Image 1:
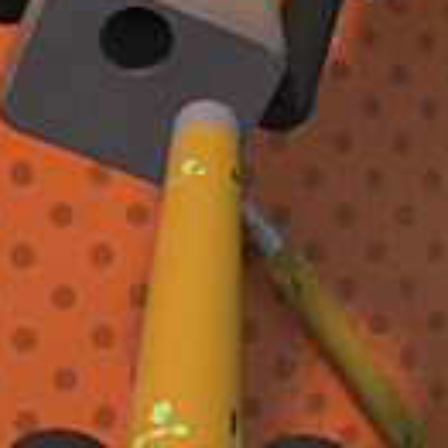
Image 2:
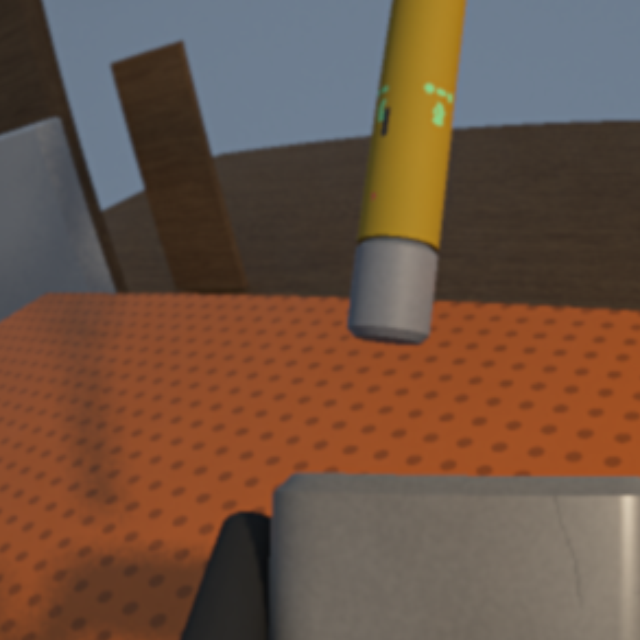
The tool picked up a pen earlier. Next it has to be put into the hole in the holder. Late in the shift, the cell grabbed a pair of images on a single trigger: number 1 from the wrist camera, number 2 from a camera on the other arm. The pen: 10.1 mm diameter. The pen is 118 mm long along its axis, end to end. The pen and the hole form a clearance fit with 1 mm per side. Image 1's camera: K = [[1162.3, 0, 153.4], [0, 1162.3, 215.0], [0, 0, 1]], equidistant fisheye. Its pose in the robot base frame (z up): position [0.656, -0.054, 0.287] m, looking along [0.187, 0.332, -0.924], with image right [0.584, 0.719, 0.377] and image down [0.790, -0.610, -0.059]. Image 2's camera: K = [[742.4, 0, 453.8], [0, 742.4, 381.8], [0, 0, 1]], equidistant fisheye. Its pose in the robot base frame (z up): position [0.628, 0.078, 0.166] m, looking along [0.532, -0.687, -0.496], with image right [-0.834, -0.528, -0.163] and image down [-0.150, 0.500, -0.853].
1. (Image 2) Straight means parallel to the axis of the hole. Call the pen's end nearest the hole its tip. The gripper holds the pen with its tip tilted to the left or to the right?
The tip is tilted to the left.

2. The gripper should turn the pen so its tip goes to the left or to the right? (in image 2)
So the tip goes to the right.

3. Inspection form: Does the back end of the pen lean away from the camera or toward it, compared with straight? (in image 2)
The back end leans 8° toward the camera.

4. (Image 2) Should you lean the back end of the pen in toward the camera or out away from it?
away

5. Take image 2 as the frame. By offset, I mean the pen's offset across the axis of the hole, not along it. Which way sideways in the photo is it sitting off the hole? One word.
left

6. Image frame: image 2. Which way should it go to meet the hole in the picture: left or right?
Right

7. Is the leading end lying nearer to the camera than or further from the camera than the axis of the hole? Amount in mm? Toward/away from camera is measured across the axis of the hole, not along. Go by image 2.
Further, 3 mm

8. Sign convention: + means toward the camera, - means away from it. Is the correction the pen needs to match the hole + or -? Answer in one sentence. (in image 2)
The correction is +.
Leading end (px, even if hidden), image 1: x=206, y=129
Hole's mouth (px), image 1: x=136, y=41
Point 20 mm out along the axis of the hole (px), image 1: x=129, y=95
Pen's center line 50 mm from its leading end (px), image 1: x=196, y=272
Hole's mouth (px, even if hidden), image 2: x=497, y=480
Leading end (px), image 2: x=387, y=340
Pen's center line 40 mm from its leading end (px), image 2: x=423, y=45
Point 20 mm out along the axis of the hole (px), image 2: x=498, y=311
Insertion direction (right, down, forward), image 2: [-0.01, 0.98, -0.20]
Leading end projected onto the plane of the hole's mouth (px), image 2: x=382, y=480
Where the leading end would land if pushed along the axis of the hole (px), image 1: x=206, y=82
